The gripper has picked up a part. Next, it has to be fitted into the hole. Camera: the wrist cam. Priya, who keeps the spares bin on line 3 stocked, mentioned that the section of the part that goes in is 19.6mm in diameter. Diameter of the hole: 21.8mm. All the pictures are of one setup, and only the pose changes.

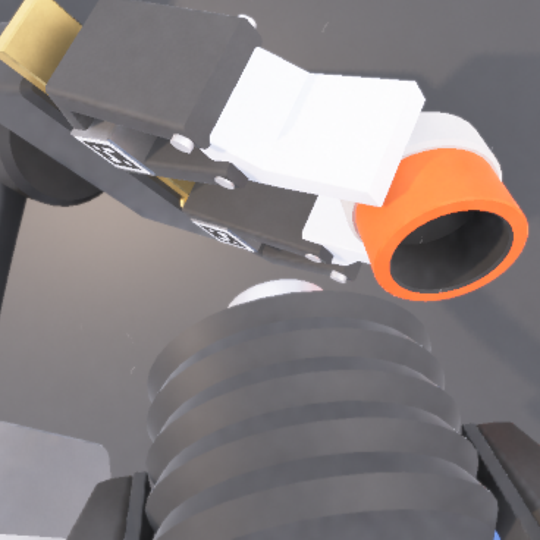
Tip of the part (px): [278, 313]
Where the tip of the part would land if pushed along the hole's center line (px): [272, 283]
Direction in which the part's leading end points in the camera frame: [-0.11, -0.67, 0.74]
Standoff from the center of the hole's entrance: 6.6 mm

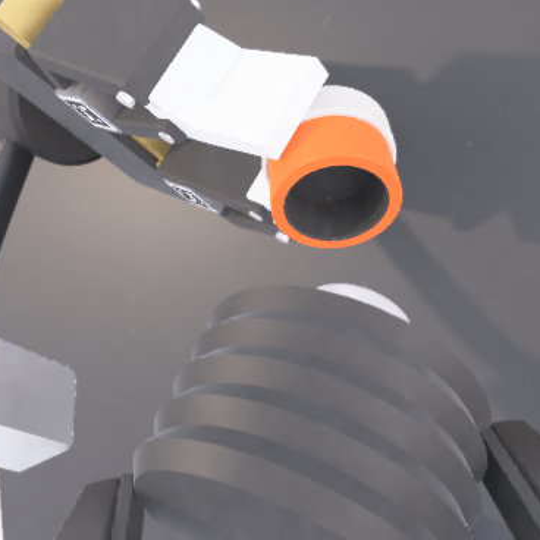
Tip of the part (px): [357, 320]
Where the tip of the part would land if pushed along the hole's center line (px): [334, 194]
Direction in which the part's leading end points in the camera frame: [0.40, -0.63, 0.67]
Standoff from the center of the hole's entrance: 31.8 mm

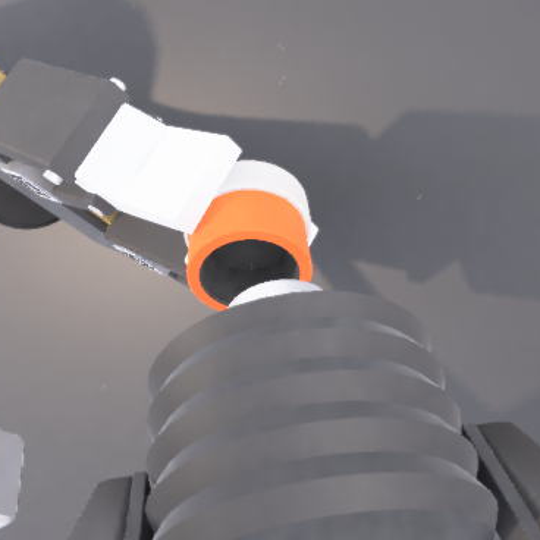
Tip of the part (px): [278, 313]
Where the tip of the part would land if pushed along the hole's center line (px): [269, 221]
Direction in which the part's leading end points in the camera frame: [-0.11, -0.67, 0.74]
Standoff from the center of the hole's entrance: 24.4 mm

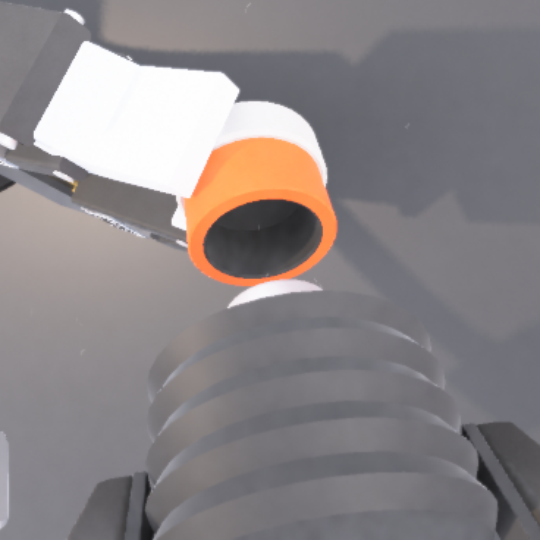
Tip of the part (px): [278, 313]
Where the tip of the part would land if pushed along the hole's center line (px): [265, 252]
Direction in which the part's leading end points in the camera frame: [-0.11, -0.67, 0.74]
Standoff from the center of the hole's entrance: 13.9 mm

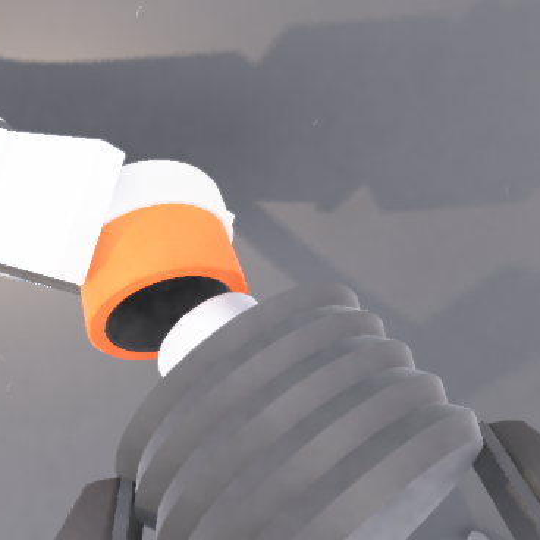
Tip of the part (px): [207, 334]
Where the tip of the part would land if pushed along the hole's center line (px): [199, 307]
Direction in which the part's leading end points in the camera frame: [-0.56, -0.56, 0.61]
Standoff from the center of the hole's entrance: 5.4 mm

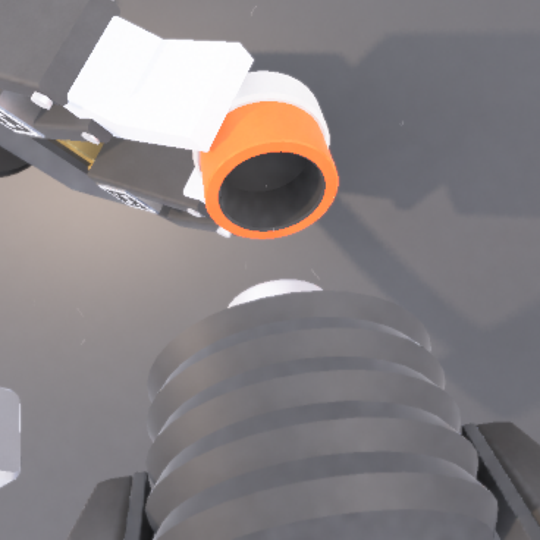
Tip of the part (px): [278, 313]
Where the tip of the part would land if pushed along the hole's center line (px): [255, 201]
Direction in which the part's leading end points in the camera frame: [-0.11, -0.67, 0.74]
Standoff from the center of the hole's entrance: 28.5 mm

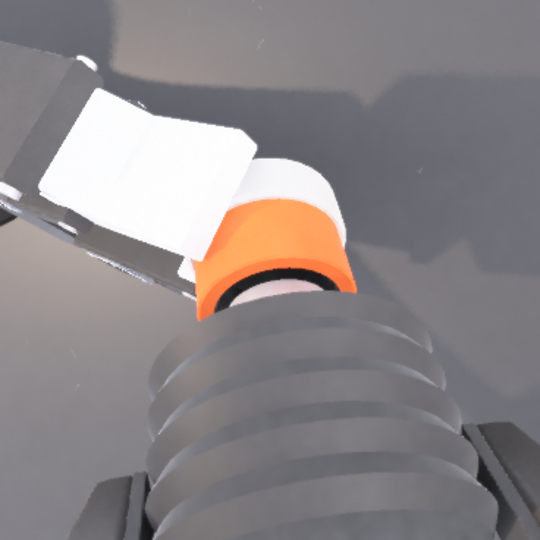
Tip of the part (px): [279, 313]
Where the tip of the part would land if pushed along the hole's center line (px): [278, 308]
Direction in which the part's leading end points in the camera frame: [-0.10, -0.66, 0.74]
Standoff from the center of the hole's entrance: 1.0 mm

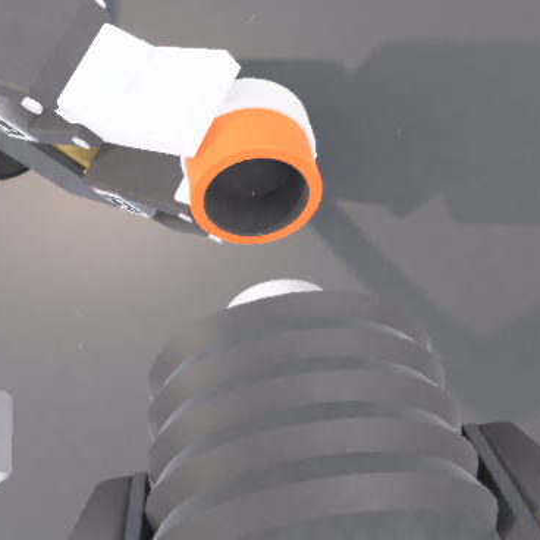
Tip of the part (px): [278, 313]
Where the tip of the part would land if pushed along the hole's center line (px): [256, 199]
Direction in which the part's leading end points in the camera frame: [-0.11, -0.67, 0.74]
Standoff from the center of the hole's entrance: 29.3 mm
